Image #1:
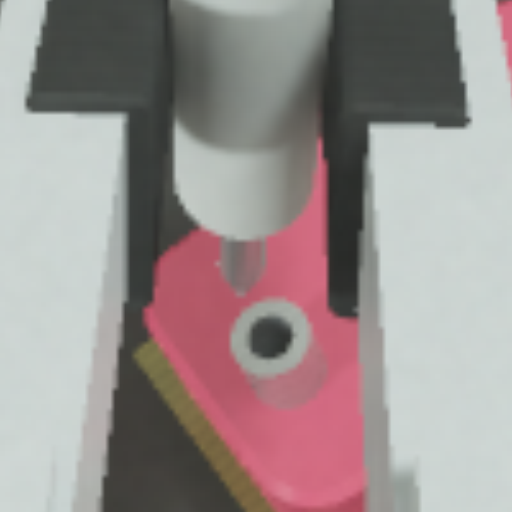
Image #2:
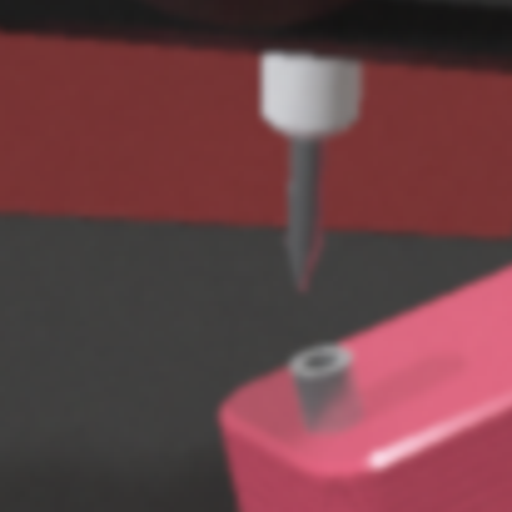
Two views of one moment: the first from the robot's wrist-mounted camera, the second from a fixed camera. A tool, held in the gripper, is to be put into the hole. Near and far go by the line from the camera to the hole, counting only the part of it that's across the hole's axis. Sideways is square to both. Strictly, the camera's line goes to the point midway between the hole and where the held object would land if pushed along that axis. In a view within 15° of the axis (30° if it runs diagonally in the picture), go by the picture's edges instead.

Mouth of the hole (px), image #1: (270, 337)
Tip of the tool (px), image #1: (240, 293)
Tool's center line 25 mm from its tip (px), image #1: (244, 184)
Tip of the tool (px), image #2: (301, 290)
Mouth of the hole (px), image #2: (321, 361)
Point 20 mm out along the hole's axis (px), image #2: (293, 231)
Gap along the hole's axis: 11.1 mm
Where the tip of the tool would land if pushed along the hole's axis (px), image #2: (316, 361)
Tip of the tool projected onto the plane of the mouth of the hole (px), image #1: (264, 336)

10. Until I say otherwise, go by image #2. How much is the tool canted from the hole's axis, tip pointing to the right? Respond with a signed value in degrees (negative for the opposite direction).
-14

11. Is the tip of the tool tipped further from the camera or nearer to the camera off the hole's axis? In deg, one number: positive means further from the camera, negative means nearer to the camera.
3

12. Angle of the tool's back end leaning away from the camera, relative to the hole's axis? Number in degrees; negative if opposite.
-3

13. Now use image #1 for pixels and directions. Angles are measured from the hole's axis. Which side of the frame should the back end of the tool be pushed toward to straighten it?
Left
